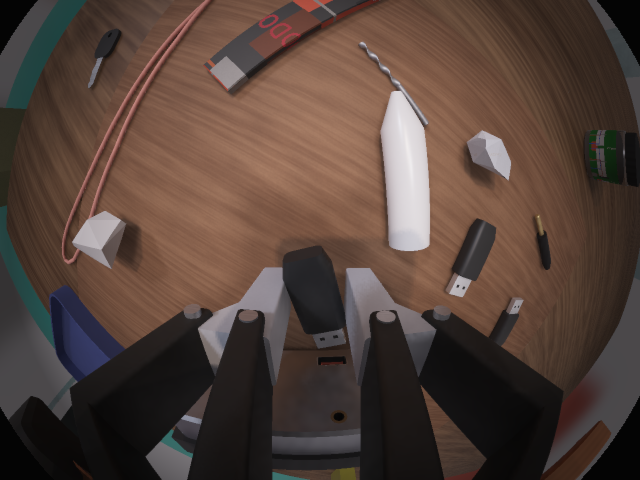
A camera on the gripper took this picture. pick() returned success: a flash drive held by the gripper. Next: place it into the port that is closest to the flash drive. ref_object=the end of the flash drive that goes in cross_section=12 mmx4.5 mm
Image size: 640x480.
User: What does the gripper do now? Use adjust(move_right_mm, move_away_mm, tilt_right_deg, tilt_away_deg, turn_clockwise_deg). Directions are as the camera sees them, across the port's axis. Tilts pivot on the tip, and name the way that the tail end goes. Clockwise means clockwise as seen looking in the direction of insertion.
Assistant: adjust(0.6, -1.1, 14, 8, -2)
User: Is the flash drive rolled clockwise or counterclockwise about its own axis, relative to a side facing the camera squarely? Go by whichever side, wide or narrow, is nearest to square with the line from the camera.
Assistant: Clockwise
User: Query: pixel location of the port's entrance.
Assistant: (332, 360)
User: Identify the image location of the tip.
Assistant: (331, 342)
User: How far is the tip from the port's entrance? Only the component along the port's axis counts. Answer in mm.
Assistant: 10 mm
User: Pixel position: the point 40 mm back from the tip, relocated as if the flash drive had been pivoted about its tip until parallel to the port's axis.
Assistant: (335, 254)
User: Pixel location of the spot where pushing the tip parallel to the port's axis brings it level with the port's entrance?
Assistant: (330, 358)
